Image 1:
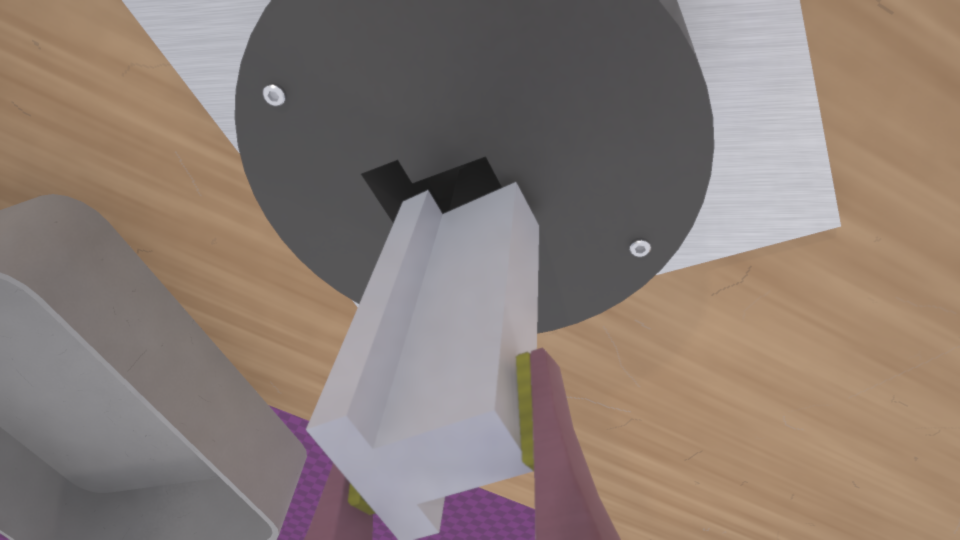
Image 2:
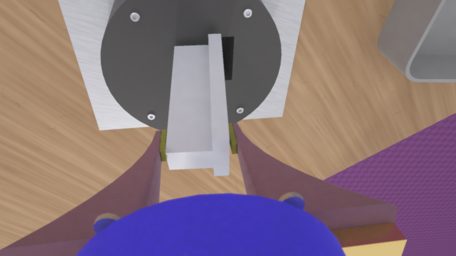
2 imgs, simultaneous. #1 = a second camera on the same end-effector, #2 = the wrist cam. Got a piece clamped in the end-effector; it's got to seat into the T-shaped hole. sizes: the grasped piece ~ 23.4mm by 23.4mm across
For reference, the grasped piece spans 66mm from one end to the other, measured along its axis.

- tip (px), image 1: [477, 225]
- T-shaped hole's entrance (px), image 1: [444, 203]
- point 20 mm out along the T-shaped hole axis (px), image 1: [428, 262]
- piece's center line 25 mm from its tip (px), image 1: [465, 289]
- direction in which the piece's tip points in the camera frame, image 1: [0.10, -0.52, 0.85]
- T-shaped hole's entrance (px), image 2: [208, 60]
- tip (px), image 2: [198, 54]
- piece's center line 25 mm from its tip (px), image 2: [198, 87]
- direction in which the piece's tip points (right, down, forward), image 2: [-0.05, -0.76, 0.65]
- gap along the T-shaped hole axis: 3.4 mm
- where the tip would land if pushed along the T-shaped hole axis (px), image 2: [198, 51]
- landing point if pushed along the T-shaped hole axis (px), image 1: [479, 216]

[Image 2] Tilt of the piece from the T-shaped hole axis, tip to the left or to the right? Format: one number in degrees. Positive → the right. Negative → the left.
+6

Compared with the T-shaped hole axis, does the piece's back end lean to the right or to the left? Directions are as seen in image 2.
left

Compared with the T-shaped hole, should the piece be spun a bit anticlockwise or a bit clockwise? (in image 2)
clockwise

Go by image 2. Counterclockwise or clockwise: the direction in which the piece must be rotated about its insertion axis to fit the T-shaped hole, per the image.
clockwise

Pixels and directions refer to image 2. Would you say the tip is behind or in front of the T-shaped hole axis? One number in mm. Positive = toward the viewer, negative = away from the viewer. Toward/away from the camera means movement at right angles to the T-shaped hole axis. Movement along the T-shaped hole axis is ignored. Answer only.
+6.6

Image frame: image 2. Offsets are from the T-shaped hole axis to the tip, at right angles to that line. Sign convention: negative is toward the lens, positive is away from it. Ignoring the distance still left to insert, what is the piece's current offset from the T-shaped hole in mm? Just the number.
-6.6

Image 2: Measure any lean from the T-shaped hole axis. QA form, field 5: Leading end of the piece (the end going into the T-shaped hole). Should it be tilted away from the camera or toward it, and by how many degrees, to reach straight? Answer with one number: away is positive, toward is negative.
7°

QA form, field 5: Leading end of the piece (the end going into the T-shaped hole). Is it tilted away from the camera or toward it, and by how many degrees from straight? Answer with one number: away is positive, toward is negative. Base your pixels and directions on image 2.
-7°

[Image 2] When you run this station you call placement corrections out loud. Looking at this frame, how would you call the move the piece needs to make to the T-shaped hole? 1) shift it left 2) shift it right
2

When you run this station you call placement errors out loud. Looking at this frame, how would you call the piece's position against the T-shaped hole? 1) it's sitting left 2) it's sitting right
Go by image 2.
1

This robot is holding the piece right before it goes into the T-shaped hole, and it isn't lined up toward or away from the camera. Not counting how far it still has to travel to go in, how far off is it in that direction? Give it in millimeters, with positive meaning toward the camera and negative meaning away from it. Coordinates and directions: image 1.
-1.2 mm
